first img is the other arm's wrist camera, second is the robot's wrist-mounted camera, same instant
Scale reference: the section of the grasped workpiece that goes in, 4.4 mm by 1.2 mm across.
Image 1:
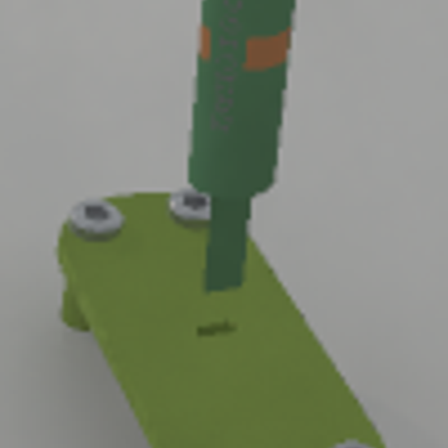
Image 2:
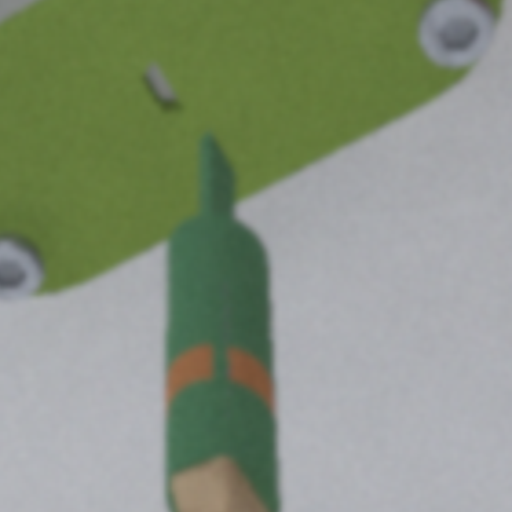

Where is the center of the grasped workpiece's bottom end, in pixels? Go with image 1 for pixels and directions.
(220, 287)

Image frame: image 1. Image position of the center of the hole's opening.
(215, 328)

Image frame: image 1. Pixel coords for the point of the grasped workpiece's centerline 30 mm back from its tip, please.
(245, 35)

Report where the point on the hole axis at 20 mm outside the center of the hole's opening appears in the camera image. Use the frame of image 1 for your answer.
(245, 180)

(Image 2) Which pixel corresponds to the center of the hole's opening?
(161, 90)

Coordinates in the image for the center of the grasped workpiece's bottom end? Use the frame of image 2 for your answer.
(215, 152)

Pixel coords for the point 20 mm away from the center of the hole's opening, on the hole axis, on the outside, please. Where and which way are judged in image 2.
(166, 226)

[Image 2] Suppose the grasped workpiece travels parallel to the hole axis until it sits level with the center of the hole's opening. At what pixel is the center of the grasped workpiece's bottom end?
(211, 94)

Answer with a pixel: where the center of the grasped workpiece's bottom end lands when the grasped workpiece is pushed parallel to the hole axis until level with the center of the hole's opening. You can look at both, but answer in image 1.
(207, 352)

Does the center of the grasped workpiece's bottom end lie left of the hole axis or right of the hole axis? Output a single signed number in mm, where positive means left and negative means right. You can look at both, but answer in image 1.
0

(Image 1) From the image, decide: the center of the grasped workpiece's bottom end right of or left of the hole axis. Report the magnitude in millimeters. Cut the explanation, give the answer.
0 mm

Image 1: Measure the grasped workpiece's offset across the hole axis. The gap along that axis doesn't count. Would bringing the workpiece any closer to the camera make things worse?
Yes

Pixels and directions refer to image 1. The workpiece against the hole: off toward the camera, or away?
toward the camera

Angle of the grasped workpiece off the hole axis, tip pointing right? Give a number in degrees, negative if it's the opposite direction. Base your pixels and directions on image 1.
4

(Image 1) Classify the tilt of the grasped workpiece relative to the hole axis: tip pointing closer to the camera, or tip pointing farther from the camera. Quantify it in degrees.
Closer, 1 deg

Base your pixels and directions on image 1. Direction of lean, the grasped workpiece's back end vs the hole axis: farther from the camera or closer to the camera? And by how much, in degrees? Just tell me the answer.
Farther, 1 deg

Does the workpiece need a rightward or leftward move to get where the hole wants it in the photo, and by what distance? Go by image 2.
Leftward, 4 mm

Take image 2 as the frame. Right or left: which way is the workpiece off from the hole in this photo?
It's off to the right.
